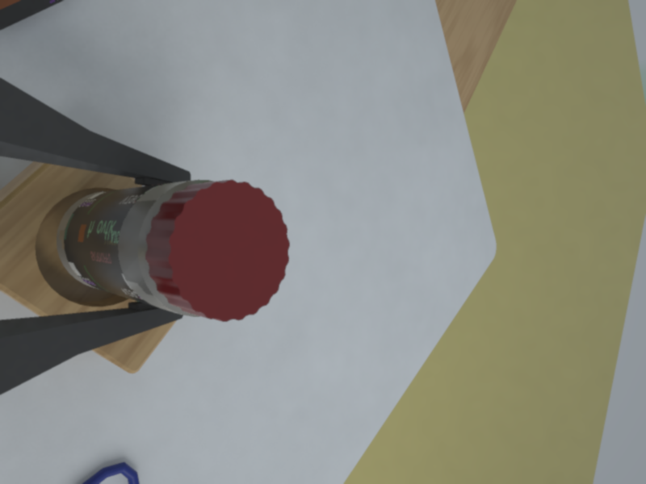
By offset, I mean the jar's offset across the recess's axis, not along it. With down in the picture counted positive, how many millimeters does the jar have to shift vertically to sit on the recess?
3 mm
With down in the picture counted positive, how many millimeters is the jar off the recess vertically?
-3 mm
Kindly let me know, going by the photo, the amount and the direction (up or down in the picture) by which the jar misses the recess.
Up, 3 mm
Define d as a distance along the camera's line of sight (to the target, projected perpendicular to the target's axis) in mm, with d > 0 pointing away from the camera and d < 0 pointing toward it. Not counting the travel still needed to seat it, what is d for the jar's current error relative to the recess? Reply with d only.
1
